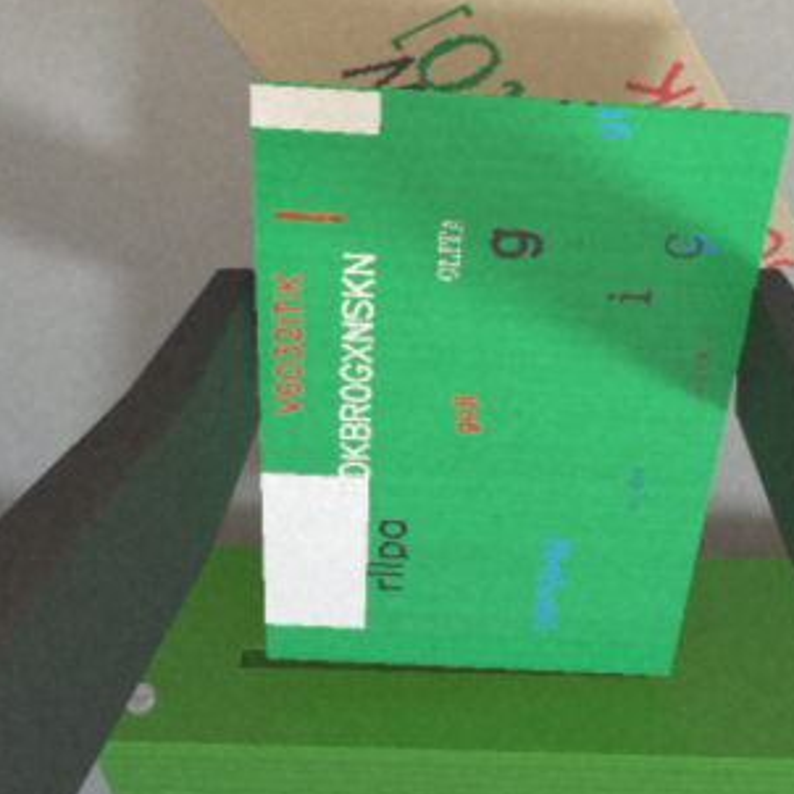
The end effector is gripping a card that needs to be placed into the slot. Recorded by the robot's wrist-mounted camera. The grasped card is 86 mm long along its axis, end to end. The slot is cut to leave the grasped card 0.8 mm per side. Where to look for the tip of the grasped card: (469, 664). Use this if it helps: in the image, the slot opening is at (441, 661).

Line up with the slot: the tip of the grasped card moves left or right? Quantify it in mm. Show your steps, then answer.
Tip at (469, 664), slot at (441, 661)
Gap along the axis ≈ 3.9 mm
Pushed straight in, it lands at (470, 680)
Its miss has a component of 27.3 px right
Scale that way ≈ 7.3 px/mm
Offset = 27.3 / 7.3 = 3.7 mm
Answer: 3.7 mm left

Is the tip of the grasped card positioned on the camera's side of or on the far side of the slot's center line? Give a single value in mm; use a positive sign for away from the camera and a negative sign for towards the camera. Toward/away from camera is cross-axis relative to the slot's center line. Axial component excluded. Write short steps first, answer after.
Tip at (469, 664), slot at (441, 661)
Gap along the axis ≈ 3.9 mm
Pushed straight in, it lands at (470, 680)
Its miss has a component of 20.6 px towards the camera
Scale that way ≈ 6.97 px/mm
Offset = 20.6 / 6.97 = 3.0 mm
Answer: -3.0

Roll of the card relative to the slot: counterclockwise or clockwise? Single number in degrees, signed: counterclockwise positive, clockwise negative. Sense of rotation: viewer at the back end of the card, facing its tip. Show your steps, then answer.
Across its tip, its midline runs from (278, 656) to (658, 673)
Matched to the slot, that would run from (279, 652) to (659, 677)
So it's rolled about 1° counterclockwise
Answer: 1

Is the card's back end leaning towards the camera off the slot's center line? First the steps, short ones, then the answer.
If it were straight, the card would be seen about 29° from end-on
It's seen about 37° from end-on
Its back end leans 37 - 29 = 8° away from the camera, so its tip points towards the camera
Answer: no

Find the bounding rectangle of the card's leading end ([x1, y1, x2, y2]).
[277, 653, 659, 676]

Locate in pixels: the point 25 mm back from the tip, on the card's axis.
(482, 532)

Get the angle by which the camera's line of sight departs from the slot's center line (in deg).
29

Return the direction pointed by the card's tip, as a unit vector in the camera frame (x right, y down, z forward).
[-0.07, 0.87, 0.49]

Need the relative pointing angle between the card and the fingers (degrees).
78
